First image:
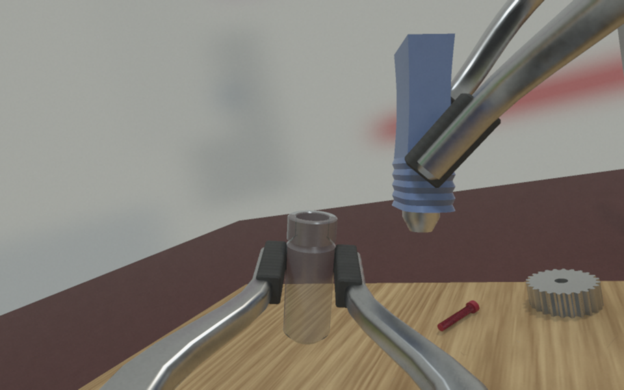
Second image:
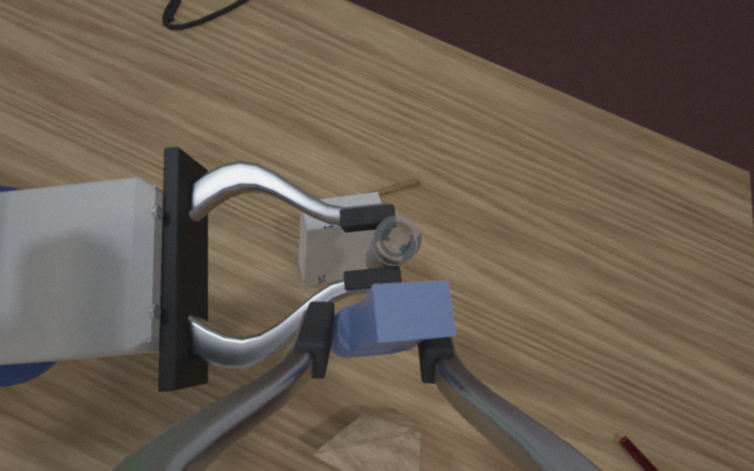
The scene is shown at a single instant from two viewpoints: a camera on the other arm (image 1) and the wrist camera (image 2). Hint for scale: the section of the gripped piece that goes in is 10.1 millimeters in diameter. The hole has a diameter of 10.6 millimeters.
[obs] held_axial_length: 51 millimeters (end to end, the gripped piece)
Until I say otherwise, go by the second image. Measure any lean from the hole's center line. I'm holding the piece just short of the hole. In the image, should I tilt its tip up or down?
Up
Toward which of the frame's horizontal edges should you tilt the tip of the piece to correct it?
Toward the top edge
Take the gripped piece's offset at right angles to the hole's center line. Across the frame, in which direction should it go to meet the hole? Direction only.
right
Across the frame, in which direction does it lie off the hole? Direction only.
left
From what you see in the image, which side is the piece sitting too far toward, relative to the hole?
The left
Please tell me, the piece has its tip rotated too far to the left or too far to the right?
Too far to the left.
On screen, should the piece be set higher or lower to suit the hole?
higher
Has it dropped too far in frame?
Yes
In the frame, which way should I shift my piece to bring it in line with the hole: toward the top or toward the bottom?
top
